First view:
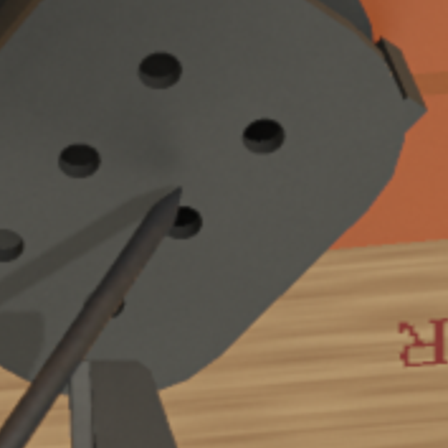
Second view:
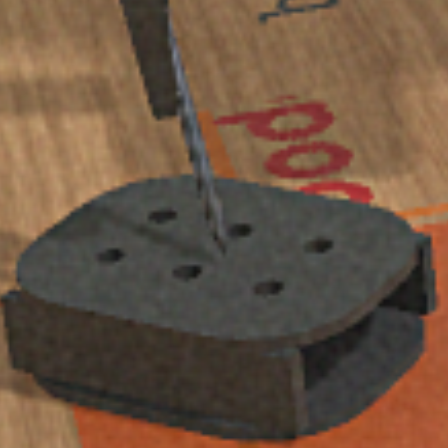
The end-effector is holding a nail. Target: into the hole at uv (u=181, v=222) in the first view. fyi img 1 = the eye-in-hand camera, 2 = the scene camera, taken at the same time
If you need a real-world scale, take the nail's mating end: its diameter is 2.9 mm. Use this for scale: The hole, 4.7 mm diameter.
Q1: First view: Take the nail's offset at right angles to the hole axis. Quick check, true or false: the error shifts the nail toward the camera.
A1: True

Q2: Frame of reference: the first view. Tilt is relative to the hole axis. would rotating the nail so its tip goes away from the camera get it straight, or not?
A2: yes

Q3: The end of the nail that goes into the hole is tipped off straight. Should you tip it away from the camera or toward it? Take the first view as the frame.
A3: away

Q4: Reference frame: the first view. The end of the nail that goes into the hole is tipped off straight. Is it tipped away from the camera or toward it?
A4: toward

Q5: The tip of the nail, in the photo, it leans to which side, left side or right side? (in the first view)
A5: right

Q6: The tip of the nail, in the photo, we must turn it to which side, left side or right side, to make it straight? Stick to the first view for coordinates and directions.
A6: left

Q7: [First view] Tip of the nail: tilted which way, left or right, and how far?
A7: 32° to the right
